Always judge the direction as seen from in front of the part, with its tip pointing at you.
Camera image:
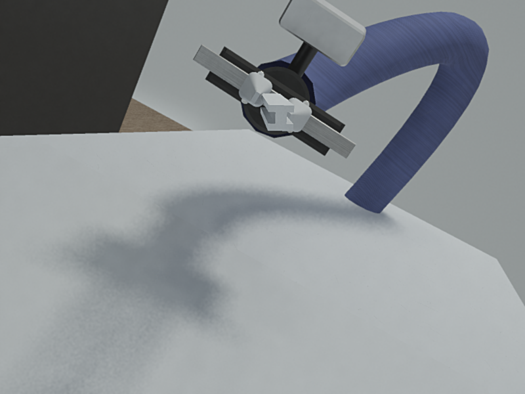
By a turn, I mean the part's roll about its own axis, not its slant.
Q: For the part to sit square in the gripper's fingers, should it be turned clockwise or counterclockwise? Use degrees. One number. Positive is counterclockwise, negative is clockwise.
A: -31
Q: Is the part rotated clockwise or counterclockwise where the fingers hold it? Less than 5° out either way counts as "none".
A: Counterclockwise
